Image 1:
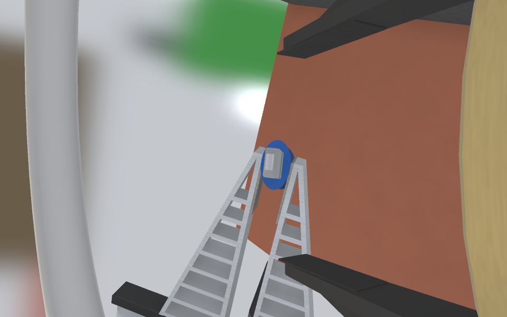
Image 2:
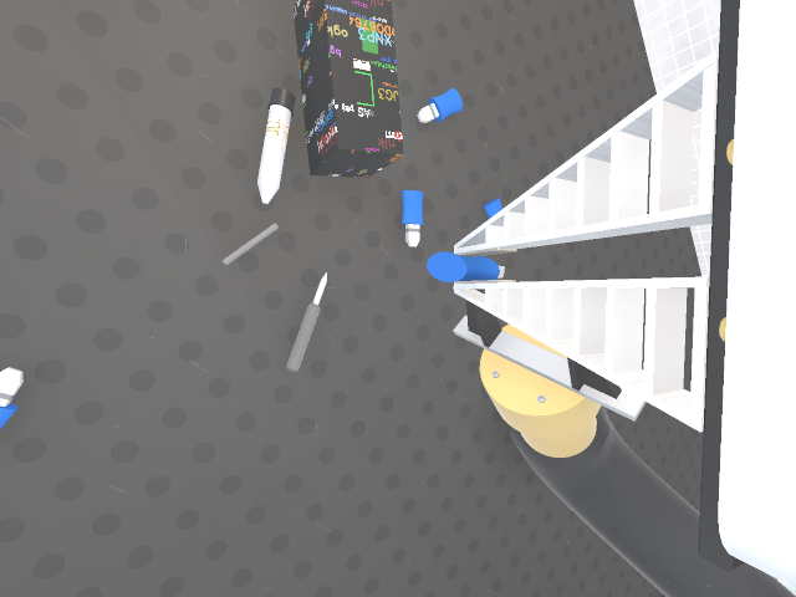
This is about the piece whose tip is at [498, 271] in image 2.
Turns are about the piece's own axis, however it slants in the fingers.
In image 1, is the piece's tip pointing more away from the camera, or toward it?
Toward
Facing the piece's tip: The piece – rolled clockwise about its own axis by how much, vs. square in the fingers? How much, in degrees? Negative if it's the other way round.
-10
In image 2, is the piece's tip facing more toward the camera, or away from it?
Away
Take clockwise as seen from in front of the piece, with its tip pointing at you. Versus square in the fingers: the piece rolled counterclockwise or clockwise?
Counterclockwise
